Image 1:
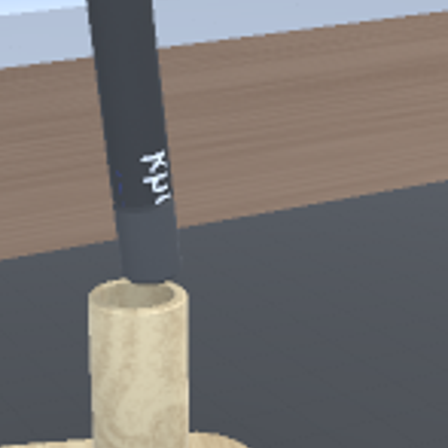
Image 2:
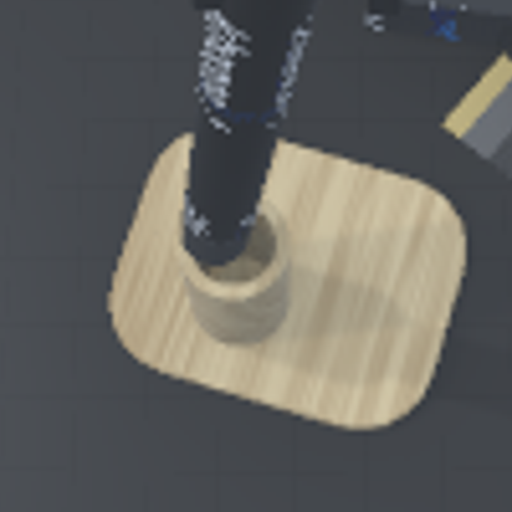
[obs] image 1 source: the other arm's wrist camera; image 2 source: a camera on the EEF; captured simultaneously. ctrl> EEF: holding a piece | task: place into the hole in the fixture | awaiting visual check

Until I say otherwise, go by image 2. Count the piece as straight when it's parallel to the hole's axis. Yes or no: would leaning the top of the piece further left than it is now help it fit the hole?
yes
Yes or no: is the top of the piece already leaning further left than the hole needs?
no
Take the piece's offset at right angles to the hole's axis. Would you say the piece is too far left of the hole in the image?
Yes
